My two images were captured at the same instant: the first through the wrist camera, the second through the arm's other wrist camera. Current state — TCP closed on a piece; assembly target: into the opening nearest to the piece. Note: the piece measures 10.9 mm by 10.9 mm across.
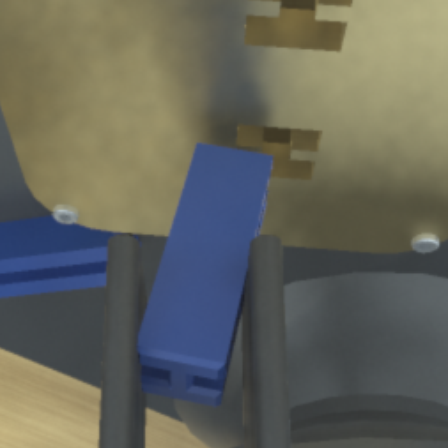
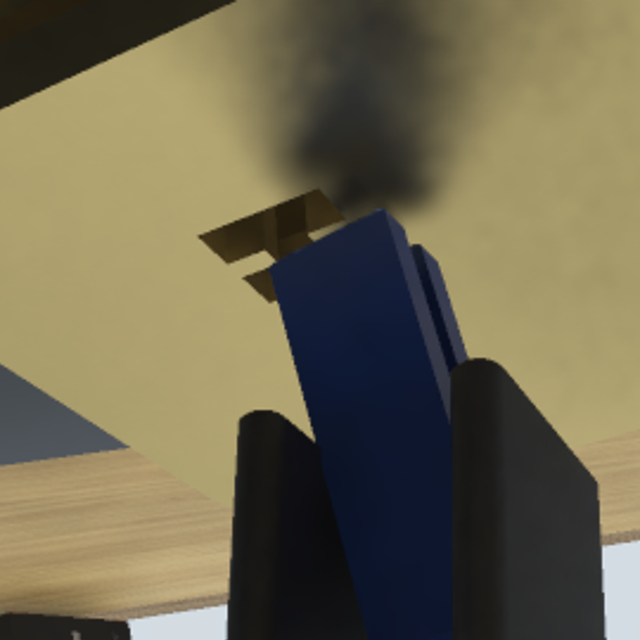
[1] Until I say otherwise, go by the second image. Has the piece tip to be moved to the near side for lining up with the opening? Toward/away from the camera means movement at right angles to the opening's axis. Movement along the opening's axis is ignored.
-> No
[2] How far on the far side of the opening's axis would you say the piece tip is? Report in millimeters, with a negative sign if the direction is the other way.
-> -3
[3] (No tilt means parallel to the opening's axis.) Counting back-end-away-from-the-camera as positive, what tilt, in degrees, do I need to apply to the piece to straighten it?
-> -4 degrees
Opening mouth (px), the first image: [276, 153]
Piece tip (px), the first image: [233, 172]
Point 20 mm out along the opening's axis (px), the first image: [268, 273]
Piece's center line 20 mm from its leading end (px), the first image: [204, 280]
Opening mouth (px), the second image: [292, 249]
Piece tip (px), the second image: [353, 257]
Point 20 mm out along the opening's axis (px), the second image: [306, 452]
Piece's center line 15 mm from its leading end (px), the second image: [399, 414]
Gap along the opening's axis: 4 mm
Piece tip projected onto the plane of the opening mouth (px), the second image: [350, 222]
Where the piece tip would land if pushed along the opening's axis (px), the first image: [235, 152]
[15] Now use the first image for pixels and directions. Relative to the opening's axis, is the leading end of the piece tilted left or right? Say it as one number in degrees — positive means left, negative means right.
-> -7
